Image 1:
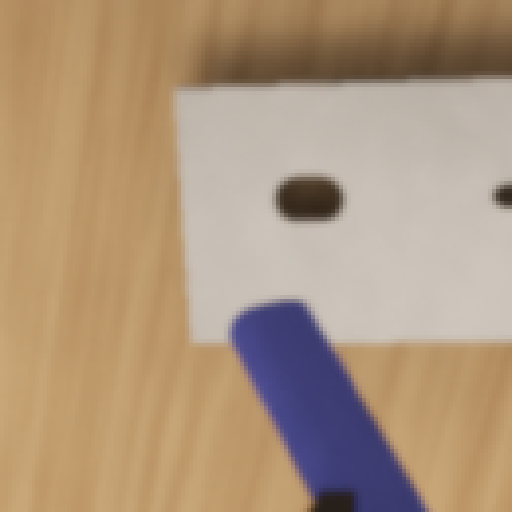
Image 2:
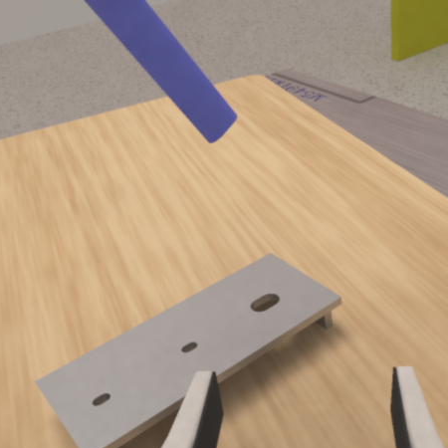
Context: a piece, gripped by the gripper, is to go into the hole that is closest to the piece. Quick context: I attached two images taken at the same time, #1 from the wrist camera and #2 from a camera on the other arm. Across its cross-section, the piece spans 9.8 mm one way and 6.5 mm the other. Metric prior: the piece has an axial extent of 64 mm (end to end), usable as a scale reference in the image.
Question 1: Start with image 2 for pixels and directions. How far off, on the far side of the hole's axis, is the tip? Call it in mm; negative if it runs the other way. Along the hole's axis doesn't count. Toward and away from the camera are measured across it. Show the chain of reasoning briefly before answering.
Image 2: tip at (223, 129), hole at (265, 302)
Image 1: tip at (270, 324), hole at (308, 199)
Let g be the gap along the axis, d the offset away from image 2's camera, and s the offset to the right in image 2
s ≈ -0.5 mm
In image 2 it looks 43.2 mm out along the axis: 0.79 g + 0.61 d = 43.2
In image 1 it looks 14.4 mm out along the axis: 0.28 g + 0.95 d - 0.12 s = 14.4
Solving: g = 55.7 mm, d = -1.3 mm
So: -1.3
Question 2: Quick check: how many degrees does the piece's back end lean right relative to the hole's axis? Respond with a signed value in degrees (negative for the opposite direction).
-29
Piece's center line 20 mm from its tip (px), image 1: (329, 432)
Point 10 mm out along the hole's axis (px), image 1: (302, 219)
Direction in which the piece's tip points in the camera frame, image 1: [-0.27, -0.64, 0.72]
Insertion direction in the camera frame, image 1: [0.16, -0.44, 0.88]
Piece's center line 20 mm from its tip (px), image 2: (161, 55)
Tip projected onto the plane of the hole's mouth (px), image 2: (264, 305)
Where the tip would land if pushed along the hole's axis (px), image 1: (315, 192)
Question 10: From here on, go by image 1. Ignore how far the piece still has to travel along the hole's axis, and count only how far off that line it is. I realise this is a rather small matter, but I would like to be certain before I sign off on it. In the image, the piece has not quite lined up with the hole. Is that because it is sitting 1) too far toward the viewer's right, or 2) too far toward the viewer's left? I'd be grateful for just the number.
1
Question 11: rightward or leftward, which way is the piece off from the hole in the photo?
rightward
